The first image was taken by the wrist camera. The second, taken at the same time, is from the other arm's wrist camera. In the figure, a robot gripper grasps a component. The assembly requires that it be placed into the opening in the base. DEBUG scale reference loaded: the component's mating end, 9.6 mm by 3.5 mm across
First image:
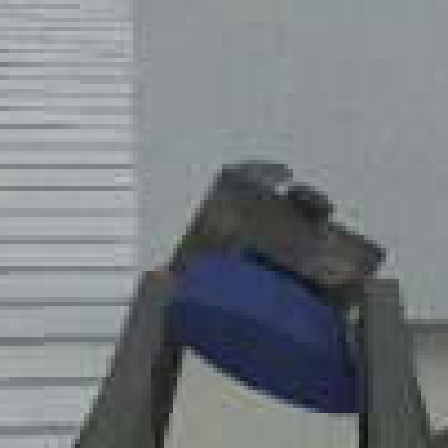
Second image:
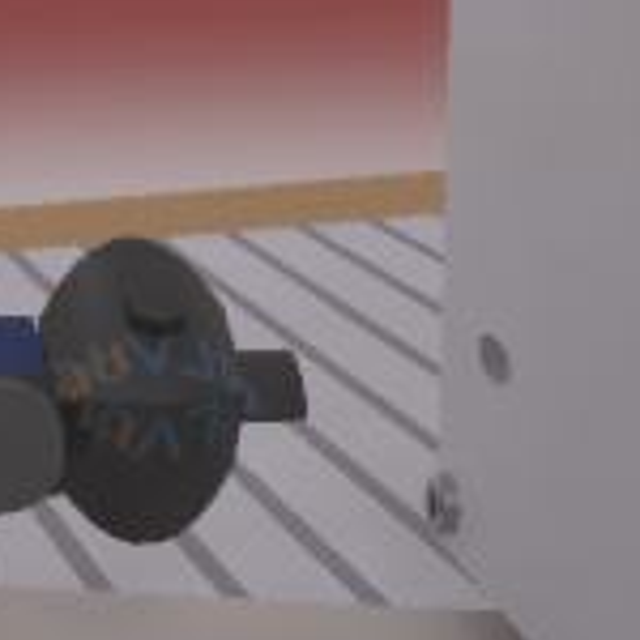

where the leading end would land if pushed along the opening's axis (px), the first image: (277, 176)
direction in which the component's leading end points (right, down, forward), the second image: [0.99, -0.06, 0.11]
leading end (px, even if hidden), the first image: (272, 226)

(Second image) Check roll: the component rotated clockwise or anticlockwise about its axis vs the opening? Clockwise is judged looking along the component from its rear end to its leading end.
clockwise
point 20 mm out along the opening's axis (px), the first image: (252, 223)
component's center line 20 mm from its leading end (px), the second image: (93, 392)

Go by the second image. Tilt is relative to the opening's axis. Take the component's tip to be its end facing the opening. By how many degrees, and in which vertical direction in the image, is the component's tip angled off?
2° down

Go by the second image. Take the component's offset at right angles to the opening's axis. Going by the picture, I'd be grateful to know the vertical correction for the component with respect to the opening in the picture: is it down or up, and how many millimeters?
Up, 1 mm

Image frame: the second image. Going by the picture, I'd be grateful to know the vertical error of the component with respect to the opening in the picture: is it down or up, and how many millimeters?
Down, 1 mm

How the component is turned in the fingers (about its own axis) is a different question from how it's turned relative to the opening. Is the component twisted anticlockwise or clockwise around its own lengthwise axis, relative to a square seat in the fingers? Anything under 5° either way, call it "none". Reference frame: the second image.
clockwise
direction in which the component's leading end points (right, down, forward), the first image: [-0.09, -0.31, 0.95]
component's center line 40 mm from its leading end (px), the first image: (266, 352)
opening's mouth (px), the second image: (494, 360)
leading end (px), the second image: (298, 384)
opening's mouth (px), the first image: (259, 174)
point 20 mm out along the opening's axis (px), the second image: (293, 374)
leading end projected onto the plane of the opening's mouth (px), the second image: (502, 369)

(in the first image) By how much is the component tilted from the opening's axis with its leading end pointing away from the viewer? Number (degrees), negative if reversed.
2
